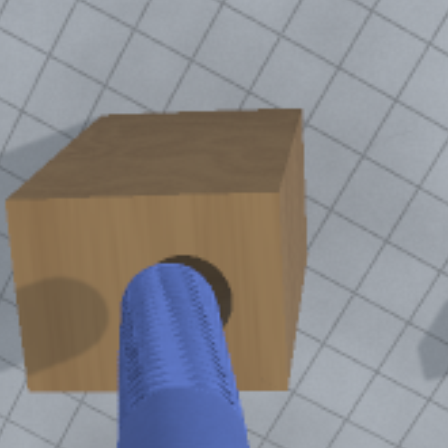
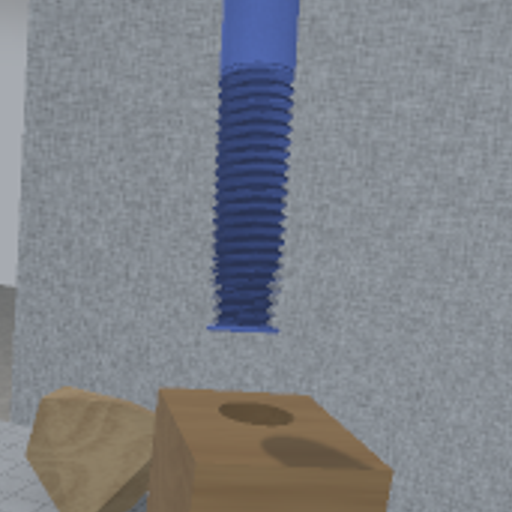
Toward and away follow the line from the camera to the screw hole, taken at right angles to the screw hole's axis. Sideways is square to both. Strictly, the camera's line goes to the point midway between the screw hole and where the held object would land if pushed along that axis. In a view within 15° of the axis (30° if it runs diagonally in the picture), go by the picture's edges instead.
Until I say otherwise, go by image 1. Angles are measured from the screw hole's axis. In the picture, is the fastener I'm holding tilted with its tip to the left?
Yes
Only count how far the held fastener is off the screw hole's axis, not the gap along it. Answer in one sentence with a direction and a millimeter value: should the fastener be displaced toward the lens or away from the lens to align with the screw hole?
It should be displaced 4.7 mm away from the lens.
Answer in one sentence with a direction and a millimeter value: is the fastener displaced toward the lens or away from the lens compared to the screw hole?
It is displaced 4.7 mm toward the lens.
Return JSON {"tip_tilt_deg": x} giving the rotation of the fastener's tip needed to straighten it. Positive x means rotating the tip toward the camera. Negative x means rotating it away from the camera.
{"tip_tilt_deg": 6}
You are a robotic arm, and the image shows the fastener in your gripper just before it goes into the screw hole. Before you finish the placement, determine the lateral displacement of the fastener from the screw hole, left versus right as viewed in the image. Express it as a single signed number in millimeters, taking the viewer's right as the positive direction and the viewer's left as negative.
-2.2 mm
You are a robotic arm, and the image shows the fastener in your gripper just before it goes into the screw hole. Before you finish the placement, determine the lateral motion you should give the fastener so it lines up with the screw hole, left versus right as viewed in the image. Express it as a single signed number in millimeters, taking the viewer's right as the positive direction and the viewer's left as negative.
+2.2 mm
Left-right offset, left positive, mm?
2.2 mm
